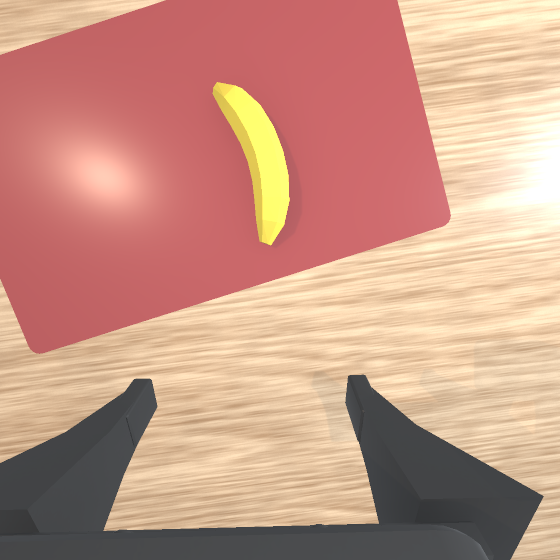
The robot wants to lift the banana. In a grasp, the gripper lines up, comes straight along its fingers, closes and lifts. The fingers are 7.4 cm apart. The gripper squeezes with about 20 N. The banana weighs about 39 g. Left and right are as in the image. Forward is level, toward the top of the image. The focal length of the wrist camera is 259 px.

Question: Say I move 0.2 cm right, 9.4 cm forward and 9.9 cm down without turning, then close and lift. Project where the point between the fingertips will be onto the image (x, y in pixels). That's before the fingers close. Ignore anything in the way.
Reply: [264, 198]

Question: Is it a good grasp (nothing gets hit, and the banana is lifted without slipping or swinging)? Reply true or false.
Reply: true

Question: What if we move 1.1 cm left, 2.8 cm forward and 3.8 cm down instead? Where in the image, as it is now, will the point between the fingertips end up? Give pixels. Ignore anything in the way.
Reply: [235, 303]

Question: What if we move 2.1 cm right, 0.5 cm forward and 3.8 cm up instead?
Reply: [325, 451]
